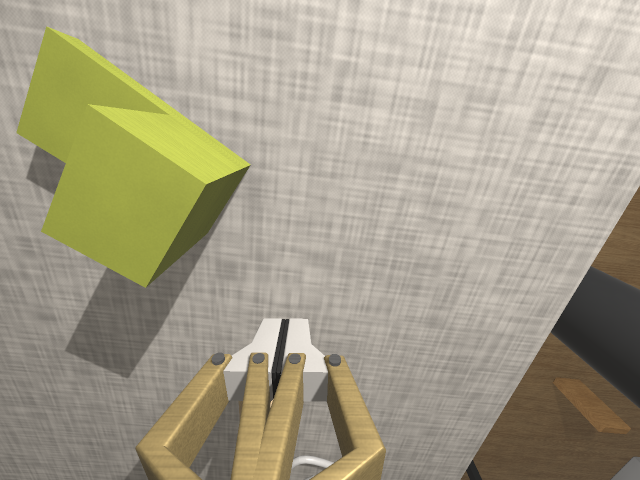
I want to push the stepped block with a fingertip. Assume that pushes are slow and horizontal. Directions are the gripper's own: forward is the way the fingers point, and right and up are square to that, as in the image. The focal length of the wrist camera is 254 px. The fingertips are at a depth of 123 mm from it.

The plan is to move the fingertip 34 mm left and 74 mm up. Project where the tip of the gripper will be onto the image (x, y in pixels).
(188, 173)

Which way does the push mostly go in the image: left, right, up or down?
up

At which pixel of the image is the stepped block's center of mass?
(150, 172)

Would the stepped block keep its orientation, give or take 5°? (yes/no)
no

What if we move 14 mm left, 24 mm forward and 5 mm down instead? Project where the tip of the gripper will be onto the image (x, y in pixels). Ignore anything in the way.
(267, 308)

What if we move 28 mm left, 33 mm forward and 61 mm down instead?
(254, 366)

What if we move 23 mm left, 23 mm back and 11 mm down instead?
(225, 390)

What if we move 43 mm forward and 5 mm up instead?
(294, 277)

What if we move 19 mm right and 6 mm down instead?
(324, 342)
